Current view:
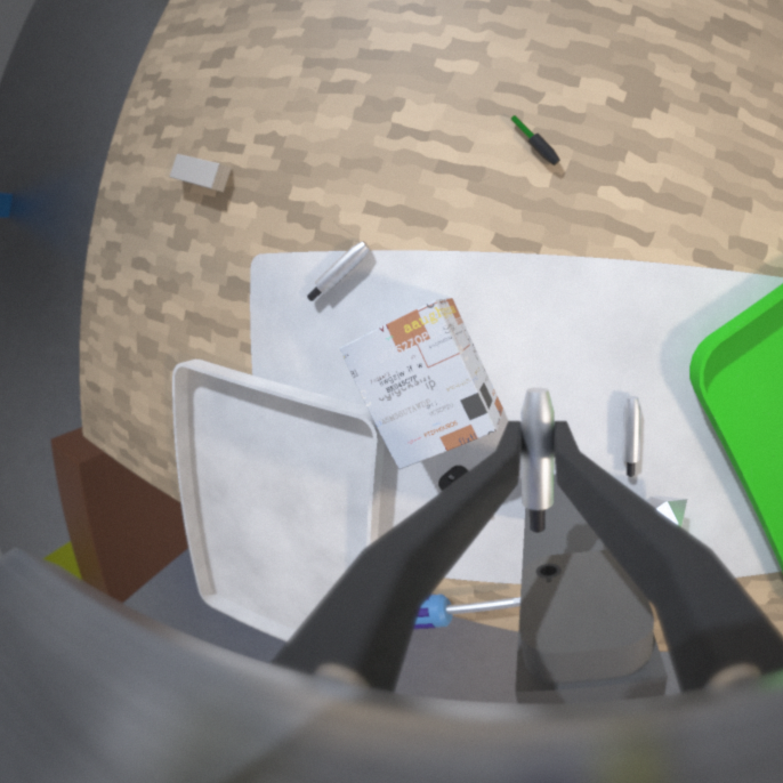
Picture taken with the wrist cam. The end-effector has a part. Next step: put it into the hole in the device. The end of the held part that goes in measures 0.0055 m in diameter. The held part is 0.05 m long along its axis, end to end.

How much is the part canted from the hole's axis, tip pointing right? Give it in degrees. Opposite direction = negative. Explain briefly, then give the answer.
Tip at (537, 530)
30 mm back along its center line: (537, 450)
If it were straight, that would be at (529, 450)
The difference has a component of 8.1 px right
At about 3.13 px/mm, that's 8.1 / 3.13 = 2.6 mm
Its back end leans asin(2.6 / 30) = 5° that way, so its tip points left
Answer: -5
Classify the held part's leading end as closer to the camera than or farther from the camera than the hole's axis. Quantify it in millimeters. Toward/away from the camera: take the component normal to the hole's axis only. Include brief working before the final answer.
Tip at (537, 530), hole at (548, 570)
Gap along the axis ≈ 16.9 mm
Pushed straight in, it lands at (541, 568)
Its miss has a component of 3.1 px farther from the camera
Scale that way ≈ 1.61 px/mm
Offset = 3.1 / 1.61 = 1.9 mm
Answer: farther, 1.9 mm
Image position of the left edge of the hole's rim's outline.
(539, 571)
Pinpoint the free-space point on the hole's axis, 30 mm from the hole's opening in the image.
(541, 499)
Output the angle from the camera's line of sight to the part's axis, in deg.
59°
